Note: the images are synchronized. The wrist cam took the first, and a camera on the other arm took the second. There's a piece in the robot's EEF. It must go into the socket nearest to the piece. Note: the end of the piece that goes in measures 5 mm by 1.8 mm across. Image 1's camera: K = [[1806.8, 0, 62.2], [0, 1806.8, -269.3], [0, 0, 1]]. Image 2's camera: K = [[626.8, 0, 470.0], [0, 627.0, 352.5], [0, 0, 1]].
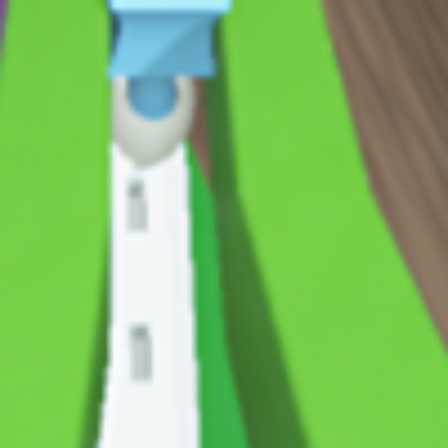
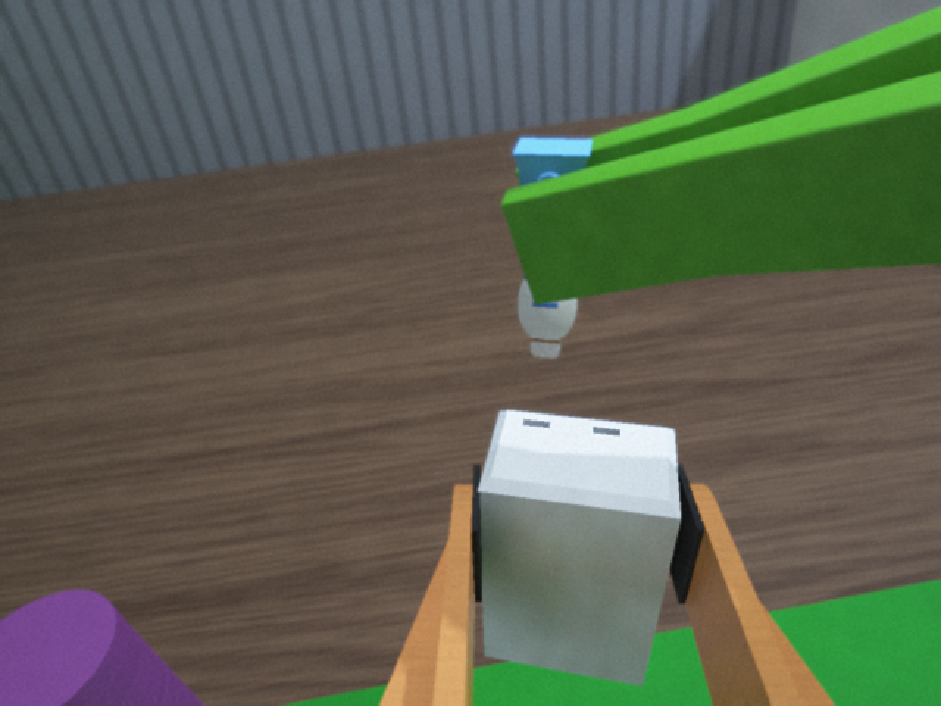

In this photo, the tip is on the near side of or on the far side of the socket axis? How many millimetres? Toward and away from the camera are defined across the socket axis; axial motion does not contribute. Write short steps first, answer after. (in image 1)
Image 1: tip at [142, 148], socket at [135, 204]
Image 2: tip at [545, 355], socket at [536, 423]
Let g be the gap along the axis, d the offset away from image 1's camera, and s the offset to the right in image 1
s ≈ -0.1 mm
In image 1 it looks 4.6 mm out along the axis: 0.35 g + 0.94 d = 4.6
In image 2 it looks 12.2 mm out along the axis: 0.76 g + 0.17 d + 0.63 s = 12.2
Solving: g = 16.4 mm, d = -1.2 mm
Answer: 1.2 mm to the near side
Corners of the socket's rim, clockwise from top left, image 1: [124, 176], [145, 176], [147, 232], [125, 232]
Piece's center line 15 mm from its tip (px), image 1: [151, 73]
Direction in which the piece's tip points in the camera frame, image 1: [-0.01, 0.57, 0.82]
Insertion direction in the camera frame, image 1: [-0.01, 0.57, 0.82]
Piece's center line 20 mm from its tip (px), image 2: [549, 253]
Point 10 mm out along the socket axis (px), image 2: [537, 382]
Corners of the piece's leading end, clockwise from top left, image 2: [535, 352], [556, 354], [555, 358], [534, 356]
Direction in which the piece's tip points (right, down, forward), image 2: [0.04, 0.82, 0.57]
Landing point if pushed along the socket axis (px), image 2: [542, 425]
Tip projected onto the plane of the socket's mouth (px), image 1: [133, 216]
